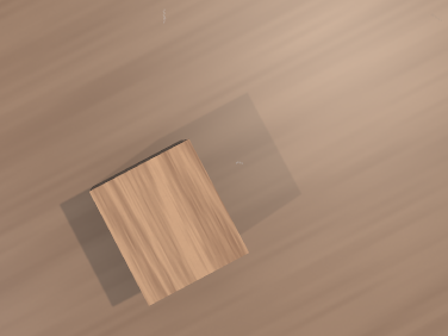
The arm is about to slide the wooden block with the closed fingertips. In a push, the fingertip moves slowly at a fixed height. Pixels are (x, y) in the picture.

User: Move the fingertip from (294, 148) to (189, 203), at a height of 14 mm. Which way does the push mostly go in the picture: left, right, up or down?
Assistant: left

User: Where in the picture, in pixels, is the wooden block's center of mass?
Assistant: (165, 217)

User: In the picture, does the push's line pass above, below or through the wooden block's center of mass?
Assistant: Through it

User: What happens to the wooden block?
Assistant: It slides along with almost no turn.
